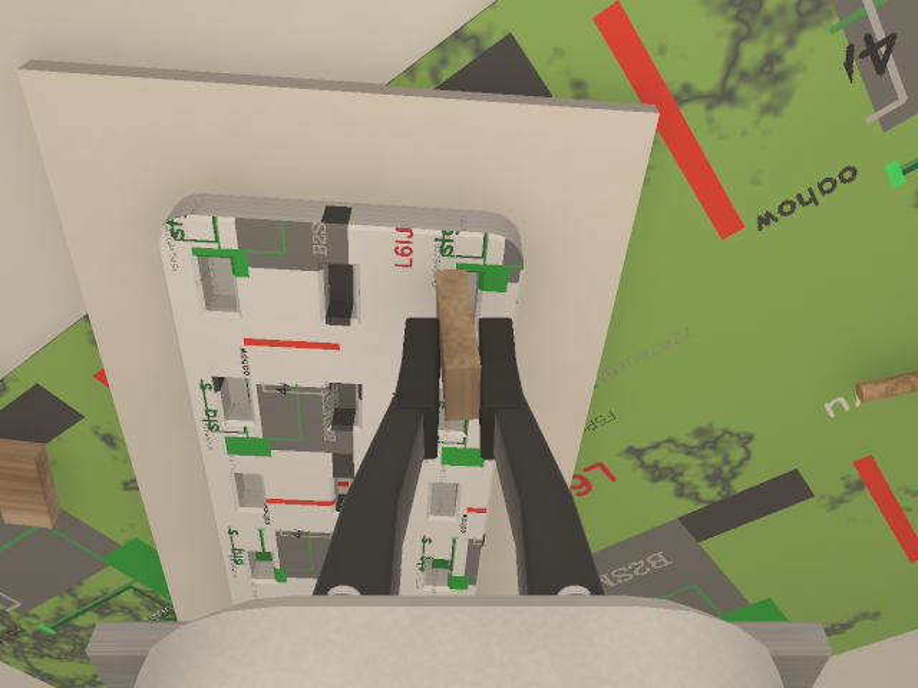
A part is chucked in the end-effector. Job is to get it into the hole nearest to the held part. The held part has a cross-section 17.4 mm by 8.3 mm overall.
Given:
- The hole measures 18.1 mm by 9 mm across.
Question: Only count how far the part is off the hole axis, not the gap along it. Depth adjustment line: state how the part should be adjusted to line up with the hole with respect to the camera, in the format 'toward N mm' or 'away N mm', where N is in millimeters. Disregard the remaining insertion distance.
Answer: away 4 mm
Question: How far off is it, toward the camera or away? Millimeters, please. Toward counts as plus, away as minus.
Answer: +4 mm
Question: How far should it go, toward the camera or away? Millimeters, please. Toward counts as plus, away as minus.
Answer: -4 mm
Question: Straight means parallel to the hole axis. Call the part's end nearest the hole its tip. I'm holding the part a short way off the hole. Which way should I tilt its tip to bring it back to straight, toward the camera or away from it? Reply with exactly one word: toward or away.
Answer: away
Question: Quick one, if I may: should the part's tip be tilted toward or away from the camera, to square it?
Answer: Away
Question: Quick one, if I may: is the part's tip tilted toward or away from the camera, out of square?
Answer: Toward
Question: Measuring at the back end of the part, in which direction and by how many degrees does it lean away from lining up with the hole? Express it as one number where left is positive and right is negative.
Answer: -5°
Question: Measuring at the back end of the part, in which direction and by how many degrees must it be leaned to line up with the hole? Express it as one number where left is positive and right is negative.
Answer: +5°
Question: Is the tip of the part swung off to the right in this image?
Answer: No.
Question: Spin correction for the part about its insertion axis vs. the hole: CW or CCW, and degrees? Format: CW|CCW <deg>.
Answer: CW 4
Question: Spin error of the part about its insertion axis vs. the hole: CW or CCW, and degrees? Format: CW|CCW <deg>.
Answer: CCW 4
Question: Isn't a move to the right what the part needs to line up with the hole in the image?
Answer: Yes
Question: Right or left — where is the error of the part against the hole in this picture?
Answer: Left
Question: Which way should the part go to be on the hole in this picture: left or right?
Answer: right
